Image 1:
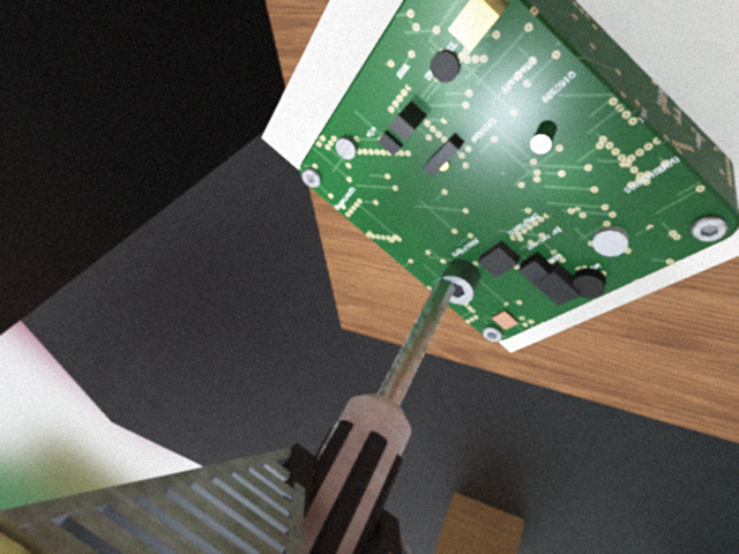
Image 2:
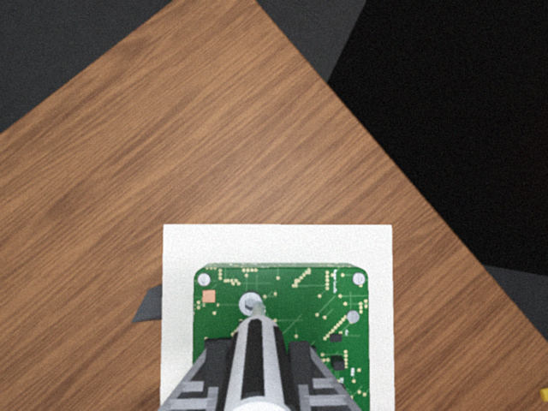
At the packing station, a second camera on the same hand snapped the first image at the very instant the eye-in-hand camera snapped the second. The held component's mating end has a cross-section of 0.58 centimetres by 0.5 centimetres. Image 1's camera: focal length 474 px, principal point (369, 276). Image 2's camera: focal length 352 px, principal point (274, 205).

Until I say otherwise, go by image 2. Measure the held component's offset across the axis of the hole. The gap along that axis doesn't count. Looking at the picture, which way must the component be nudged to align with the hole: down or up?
Up
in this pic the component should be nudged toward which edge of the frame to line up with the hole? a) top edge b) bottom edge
a
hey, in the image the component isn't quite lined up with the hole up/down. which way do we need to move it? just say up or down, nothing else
up
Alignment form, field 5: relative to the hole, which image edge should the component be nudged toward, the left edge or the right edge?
Left edge
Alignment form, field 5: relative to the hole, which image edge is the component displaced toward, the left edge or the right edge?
Right edge
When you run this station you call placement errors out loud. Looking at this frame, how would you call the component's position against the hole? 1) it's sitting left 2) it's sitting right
2
